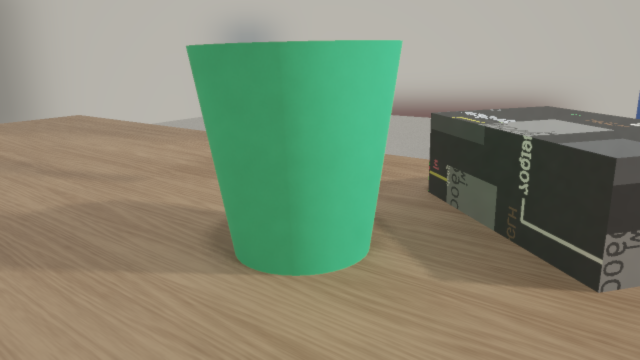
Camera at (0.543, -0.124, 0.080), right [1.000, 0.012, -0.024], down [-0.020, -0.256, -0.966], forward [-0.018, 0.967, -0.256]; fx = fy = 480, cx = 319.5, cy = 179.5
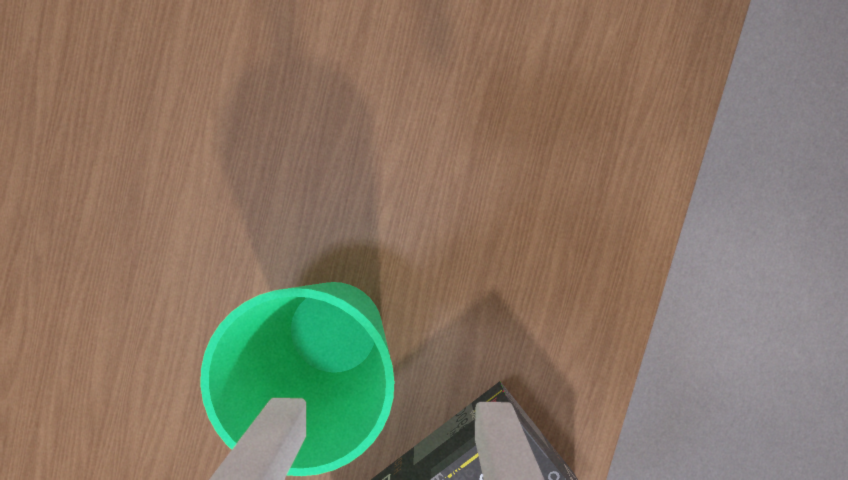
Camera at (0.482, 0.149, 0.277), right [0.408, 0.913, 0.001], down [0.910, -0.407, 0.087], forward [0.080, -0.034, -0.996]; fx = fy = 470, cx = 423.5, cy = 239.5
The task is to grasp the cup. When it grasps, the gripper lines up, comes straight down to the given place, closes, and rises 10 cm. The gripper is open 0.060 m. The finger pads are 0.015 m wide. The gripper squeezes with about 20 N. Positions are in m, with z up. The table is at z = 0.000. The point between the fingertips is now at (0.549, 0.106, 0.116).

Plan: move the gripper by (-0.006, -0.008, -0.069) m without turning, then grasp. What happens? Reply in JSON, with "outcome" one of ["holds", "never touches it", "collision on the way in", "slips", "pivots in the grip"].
{"outcome": "holds"}
